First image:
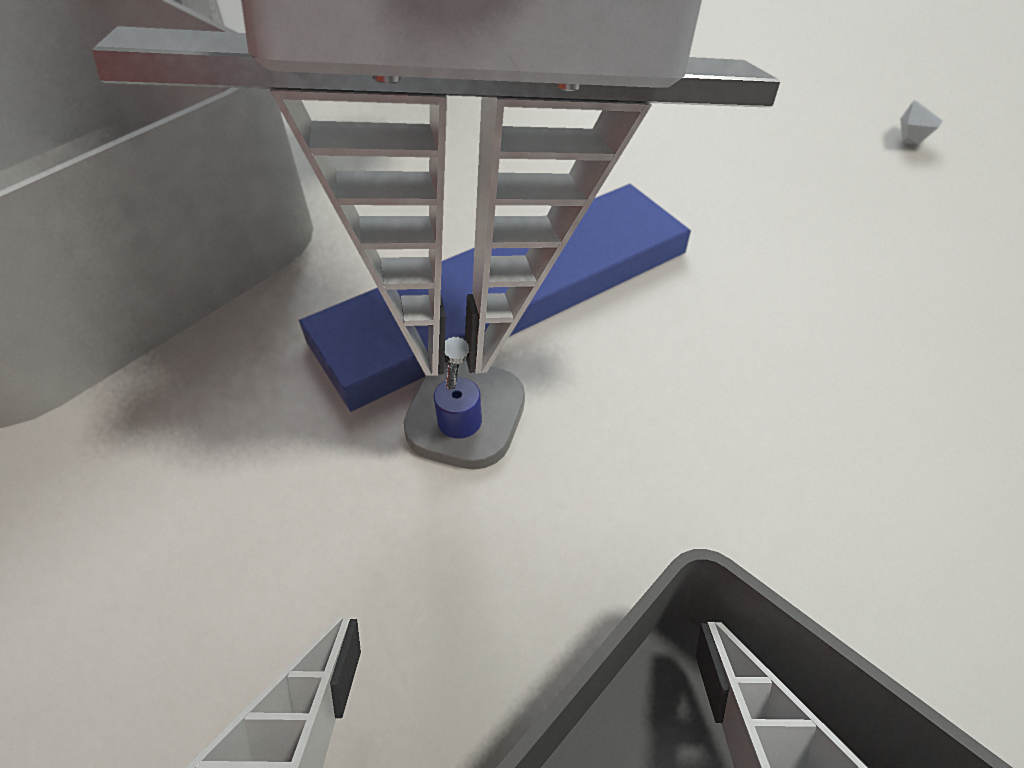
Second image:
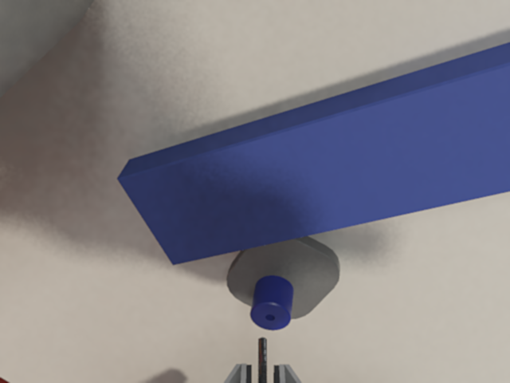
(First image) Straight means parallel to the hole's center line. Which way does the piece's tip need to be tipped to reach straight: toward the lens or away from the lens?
Toward the lens, by 9°.

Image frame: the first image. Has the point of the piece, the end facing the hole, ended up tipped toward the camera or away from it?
Away from it

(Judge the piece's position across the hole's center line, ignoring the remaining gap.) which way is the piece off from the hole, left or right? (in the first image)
left

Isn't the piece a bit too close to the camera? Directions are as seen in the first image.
Yes

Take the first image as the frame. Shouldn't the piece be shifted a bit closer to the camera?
No

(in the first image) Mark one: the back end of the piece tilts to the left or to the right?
right

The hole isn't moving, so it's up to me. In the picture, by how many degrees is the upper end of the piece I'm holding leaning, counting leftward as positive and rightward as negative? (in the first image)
-8°
